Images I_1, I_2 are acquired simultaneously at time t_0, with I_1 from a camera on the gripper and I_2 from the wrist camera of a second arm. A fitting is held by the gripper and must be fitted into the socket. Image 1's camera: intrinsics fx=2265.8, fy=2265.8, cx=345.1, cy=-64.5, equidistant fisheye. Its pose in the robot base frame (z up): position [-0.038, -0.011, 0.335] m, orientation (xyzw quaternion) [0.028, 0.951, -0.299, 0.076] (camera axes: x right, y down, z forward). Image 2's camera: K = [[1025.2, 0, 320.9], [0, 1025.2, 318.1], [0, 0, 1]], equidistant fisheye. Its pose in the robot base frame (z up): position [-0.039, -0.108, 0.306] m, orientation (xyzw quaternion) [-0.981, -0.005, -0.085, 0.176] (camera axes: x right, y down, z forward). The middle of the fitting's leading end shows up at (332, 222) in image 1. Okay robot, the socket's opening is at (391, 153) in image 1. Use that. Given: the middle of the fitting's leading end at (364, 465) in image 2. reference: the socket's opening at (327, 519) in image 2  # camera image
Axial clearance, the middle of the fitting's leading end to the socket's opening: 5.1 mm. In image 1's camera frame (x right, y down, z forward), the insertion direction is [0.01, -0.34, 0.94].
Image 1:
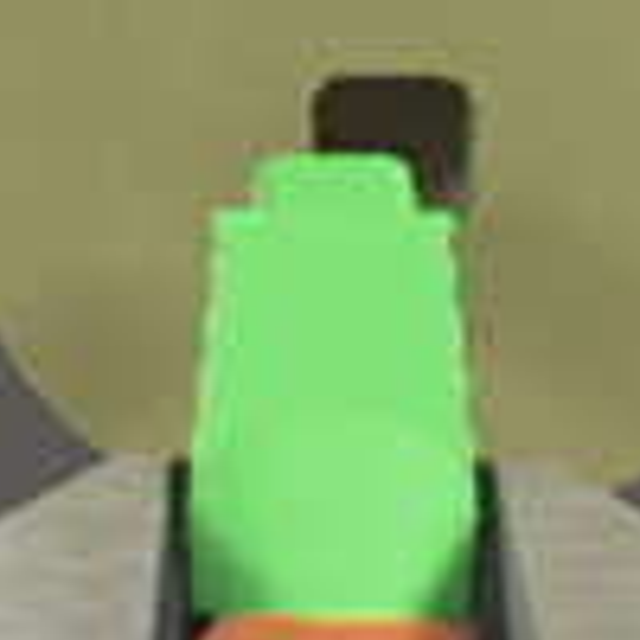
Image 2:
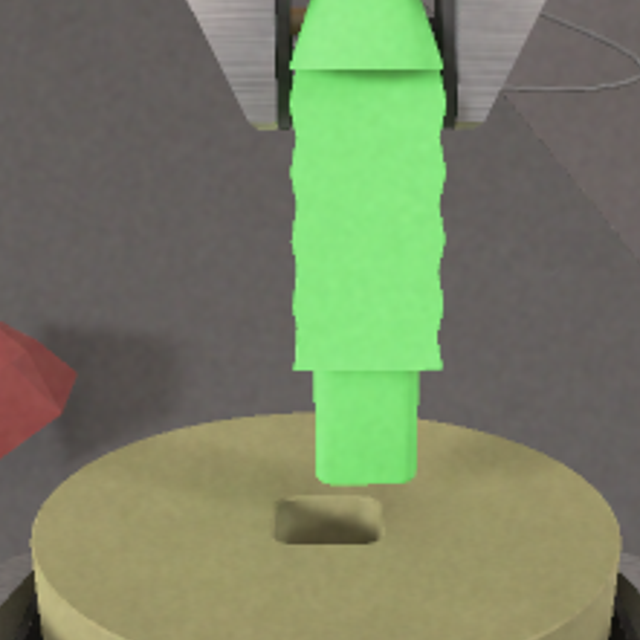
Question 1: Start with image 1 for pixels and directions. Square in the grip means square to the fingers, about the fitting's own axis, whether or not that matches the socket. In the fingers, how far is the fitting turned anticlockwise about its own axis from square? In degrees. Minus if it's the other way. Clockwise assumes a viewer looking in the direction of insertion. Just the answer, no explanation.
0
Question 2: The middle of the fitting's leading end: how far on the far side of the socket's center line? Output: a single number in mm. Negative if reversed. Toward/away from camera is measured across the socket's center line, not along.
2.9
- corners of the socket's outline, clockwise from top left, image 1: (311, 78), (474, 80), (469, 225), (310, 223)
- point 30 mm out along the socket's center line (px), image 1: (397, 371)
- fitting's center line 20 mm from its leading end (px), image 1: (331, 370)
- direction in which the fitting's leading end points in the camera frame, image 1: [0.00, -0.34, 0.94]
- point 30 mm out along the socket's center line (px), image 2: (327, 247)
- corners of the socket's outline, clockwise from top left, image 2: (277, 497), (377, 496), (382, 542), (272, 542)
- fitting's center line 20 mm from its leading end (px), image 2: (365, 288)
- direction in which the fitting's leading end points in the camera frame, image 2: [0.01, 0.97, 0.25]
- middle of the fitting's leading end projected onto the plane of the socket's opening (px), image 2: (364, 507)
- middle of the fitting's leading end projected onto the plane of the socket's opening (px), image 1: (332, 190)
